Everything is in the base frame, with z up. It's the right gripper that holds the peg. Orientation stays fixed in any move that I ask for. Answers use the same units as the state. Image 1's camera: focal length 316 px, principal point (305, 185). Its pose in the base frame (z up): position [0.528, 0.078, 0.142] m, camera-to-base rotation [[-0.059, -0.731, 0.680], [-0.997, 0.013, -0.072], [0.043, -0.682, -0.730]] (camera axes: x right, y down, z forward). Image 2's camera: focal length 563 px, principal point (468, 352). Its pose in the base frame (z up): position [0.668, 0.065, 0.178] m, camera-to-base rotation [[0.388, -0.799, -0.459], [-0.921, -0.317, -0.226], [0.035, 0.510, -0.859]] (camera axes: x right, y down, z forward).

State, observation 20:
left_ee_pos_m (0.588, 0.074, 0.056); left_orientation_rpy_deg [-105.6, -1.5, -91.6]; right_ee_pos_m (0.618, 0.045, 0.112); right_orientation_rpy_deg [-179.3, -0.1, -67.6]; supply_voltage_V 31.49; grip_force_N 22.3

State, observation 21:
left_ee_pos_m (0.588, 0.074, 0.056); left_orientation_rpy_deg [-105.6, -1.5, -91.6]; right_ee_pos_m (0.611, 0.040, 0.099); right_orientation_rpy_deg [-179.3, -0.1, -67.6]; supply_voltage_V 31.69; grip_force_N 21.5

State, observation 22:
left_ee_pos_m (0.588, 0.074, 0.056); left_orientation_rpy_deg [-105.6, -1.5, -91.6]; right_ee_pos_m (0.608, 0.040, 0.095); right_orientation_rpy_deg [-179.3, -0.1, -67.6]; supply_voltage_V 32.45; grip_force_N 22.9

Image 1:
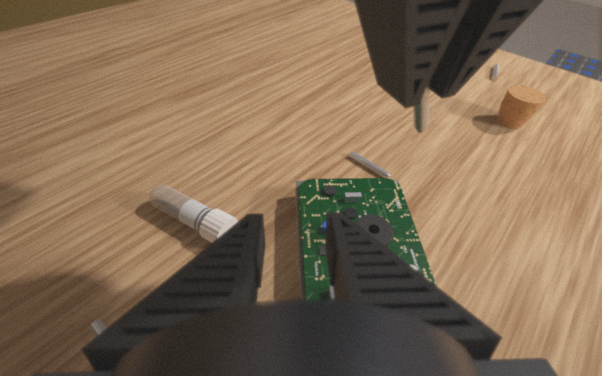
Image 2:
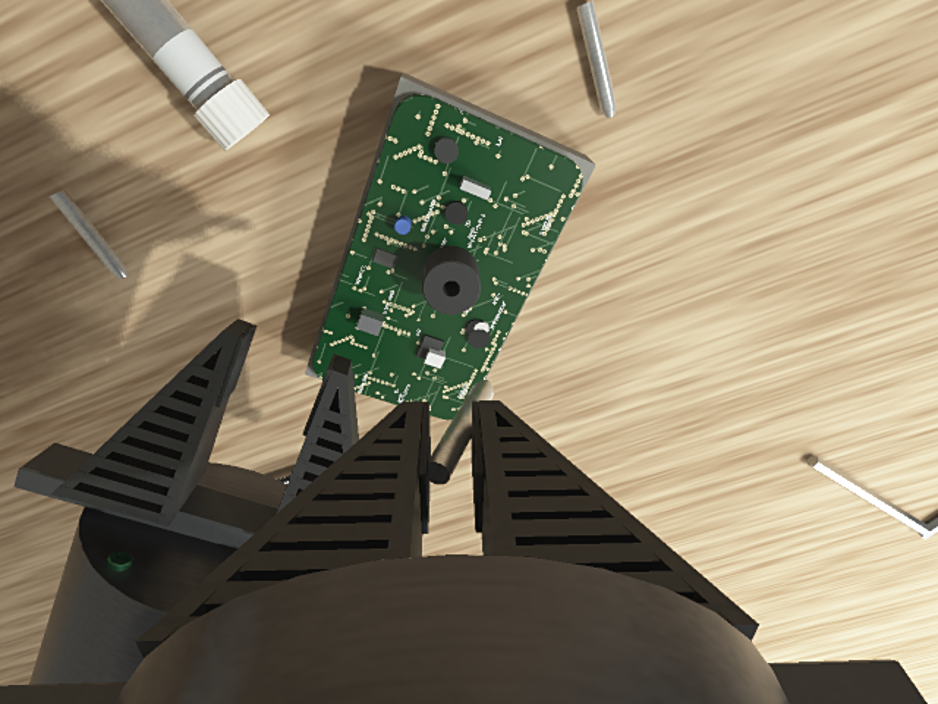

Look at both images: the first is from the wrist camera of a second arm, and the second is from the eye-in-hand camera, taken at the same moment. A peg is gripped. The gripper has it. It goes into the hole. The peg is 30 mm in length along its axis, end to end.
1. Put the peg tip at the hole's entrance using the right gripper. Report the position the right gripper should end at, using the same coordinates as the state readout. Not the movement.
(0.605, 0.046, 0.044)

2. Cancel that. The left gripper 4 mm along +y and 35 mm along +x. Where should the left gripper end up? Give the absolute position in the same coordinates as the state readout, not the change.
(0.623, 0.078, 0.056)

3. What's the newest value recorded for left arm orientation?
[-105.6, -1.5, -91.6]

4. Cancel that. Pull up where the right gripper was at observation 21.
(0.611, 0.040, 0.099)
